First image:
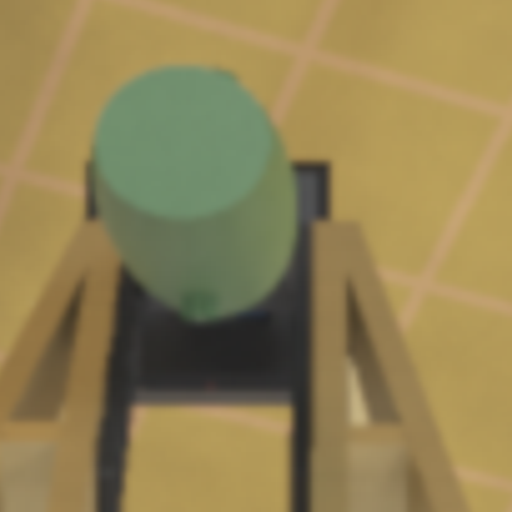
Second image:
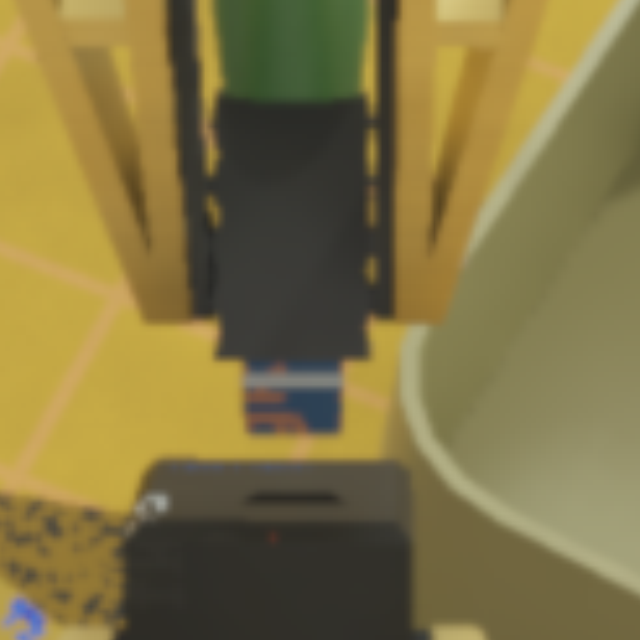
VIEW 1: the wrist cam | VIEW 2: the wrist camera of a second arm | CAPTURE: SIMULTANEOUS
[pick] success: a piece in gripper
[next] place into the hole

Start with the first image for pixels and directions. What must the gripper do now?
It's lined up and straight, so push it straight in.
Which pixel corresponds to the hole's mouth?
(226, 305)
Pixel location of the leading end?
(224, 297)
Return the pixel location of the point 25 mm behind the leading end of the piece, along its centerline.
(211, 249)
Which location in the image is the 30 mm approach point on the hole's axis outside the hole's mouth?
(210, 248)
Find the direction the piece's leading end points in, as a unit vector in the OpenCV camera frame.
[-0.02, 0.15, 0.99]
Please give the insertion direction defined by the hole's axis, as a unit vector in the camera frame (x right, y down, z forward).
[-0.02, 0.15, 0.99]
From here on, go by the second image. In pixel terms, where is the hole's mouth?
(293, 498)
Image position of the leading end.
(293, 430)
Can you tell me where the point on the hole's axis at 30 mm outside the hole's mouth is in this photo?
(291, 28)
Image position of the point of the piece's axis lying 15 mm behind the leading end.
(292, 198)
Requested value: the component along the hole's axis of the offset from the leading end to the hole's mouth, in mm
4.5
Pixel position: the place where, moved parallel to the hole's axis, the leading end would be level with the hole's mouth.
(293, 498)
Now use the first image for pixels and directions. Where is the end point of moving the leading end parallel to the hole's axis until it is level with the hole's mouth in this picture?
(226, 305)
